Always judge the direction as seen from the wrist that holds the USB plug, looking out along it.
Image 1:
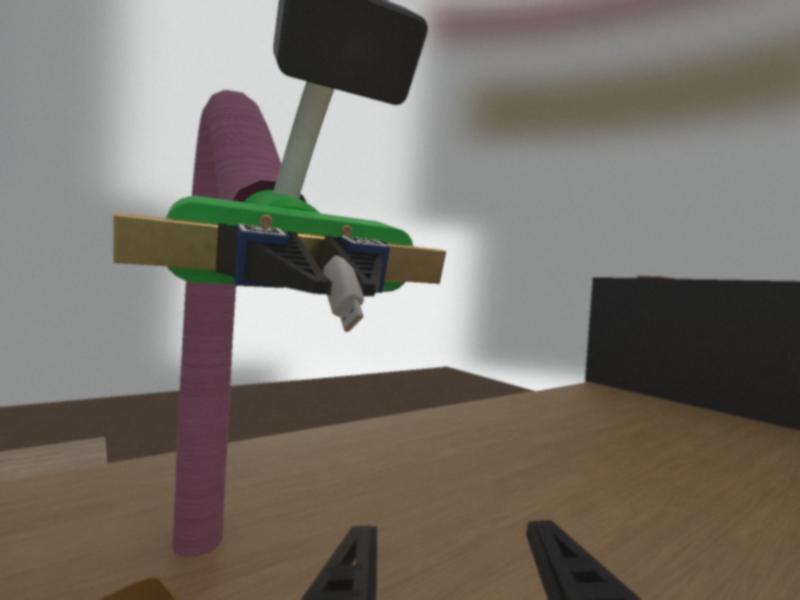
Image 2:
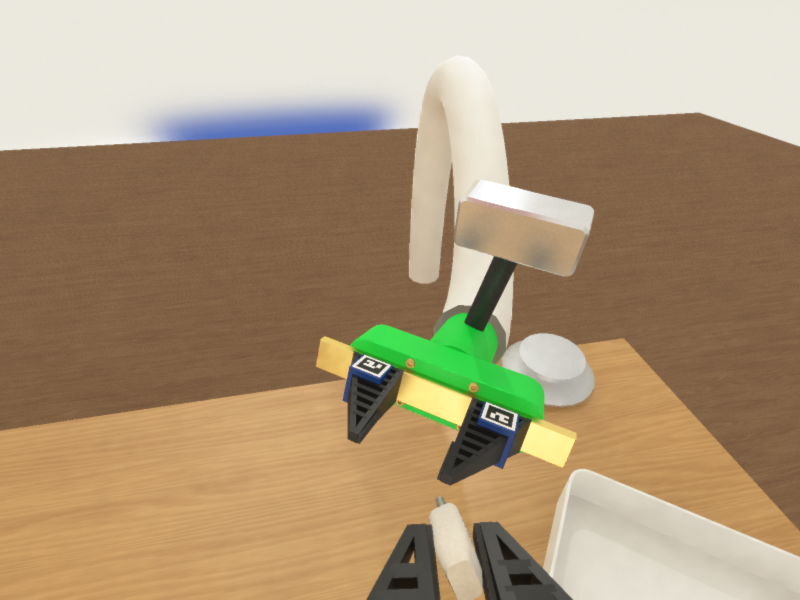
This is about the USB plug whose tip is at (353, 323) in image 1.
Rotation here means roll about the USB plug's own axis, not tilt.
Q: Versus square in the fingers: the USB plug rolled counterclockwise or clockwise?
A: counterclockwise
